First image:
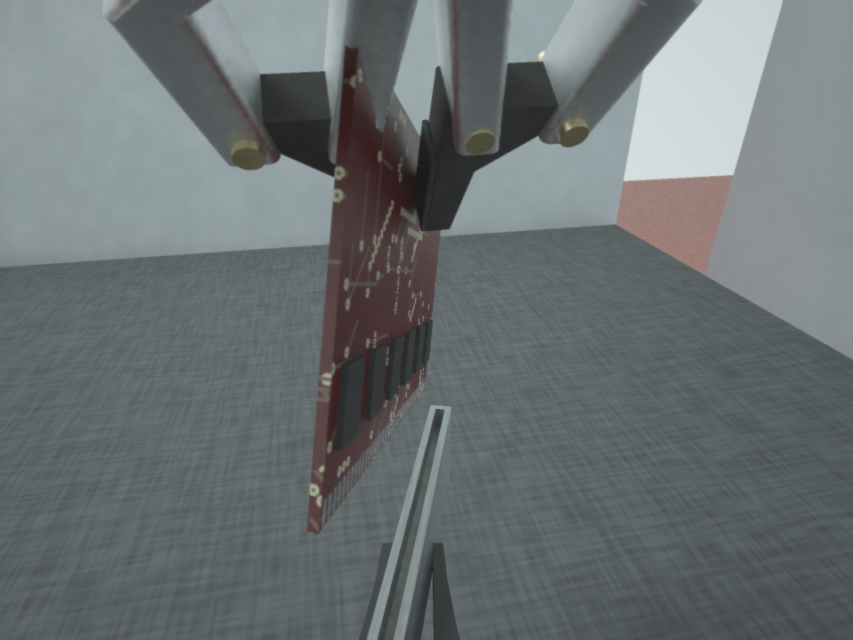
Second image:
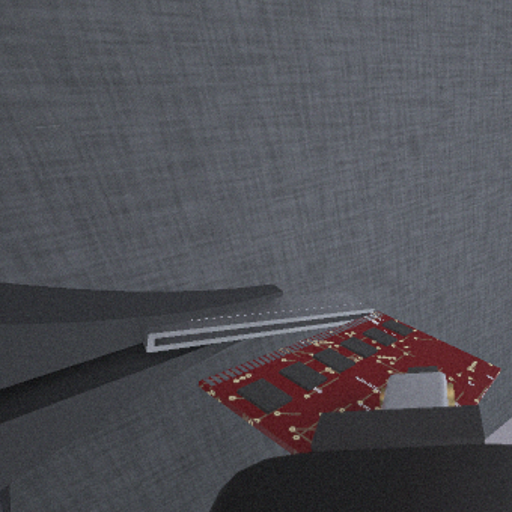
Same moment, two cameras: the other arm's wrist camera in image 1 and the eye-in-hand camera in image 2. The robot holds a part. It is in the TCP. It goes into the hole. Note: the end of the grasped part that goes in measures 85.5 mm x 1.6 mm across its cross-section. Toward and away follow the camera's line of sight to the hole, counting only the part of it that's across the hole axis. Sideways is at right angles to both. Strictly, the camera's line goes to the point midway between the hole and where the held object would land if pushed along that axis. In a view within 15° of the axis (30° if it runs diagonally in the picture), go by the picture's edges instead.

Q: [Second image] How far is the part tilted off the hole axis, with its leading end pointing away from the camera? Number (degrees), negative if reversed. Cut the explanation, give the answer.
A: -16

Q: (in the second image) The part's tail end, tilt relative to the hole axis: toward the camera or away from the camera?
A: away

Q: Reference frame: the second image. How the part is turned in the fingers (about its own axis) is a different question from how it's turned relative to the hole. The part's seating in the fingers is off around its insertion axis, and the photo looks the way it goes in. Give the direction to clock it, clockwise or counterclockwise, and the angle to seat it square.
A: counterclockwise, 18°

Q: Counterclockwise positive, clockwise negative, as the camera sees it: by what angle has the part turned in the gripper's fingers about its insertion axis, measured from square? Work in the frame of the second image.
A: -18°

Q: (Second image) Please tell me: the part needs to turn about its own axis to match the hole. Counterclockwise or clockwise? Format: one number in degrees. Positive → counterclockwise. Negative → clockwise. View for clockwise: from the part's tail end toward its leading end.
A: 1

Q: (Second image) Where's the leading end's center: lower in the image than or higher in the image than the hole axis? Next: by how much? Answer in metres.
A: 0.0037 m higher

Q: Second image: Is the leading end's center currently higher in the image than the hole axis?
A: yes
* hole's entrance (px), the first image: [415, 515]
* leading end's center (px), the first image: [388, 433]
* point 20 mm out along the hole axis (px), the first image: [413, 443]
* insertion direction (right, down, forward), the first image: [0.01, 0.91, 0.41]
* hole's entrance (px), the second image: [284, 326]
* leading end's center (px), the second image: [312, 337]
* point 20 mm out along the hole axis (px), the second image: [308, 348]
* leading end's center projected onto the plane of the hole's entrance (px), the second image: [285, 314]
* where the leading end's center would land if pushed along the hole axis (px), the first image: [392, 512]
